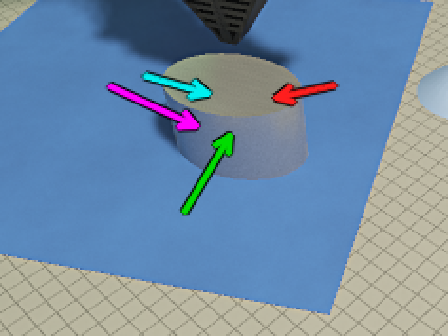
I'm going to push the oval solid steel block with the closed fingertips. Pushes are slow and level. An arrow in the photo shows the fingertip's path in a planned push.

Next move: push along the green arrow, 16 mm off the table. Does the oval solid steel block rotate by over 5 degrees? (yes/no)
no
